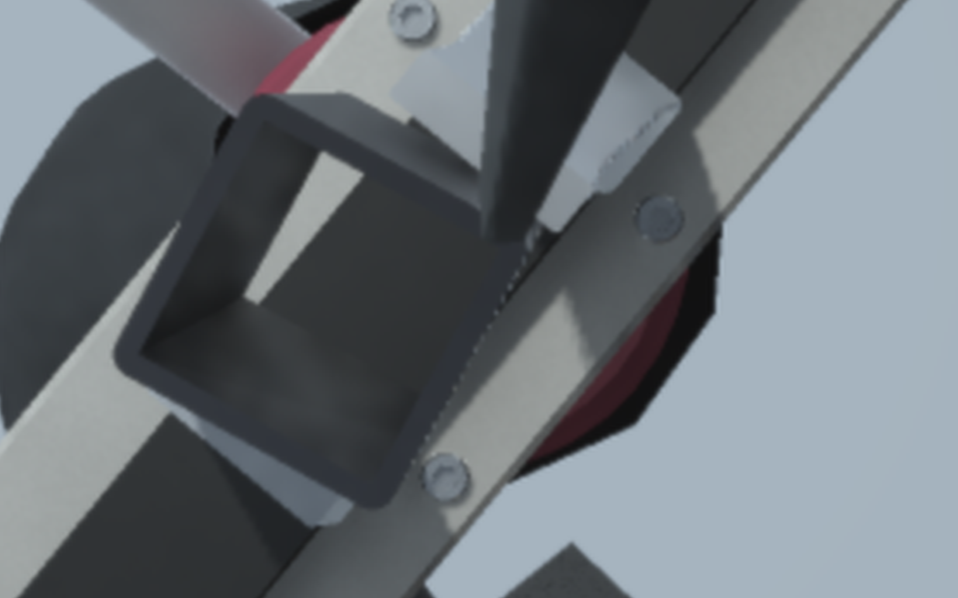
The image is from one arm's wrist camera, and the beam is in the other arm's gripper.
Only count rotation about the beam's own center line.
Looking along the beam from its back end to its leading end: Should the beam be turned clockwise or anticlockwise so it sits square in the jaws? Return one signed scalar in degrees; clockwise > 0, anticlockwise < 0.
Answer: -10.8
